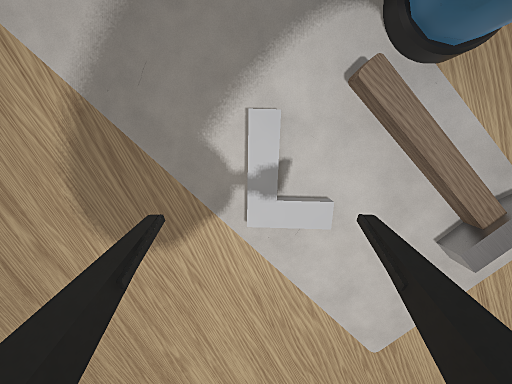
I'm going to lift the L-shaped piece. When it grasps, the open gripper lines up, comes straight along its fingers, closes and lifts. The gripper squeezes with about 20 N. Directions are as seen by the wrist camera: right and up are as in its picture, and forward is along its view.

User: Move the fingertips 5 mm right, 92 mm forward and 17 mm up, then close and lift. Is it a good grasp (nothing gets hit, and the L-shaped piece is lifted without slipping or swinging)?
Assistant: Yes.

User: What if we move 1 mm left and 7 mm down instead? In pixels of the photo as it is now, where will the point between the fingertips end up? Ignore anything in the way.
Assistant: [258, 231]

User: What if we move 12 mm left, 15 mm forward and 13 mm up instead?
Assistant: [238, 190]

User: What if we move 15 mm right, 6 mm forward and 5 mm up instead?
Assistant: [288, 205]

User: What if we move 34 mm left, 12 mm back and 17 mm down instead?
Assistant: [183, 257]
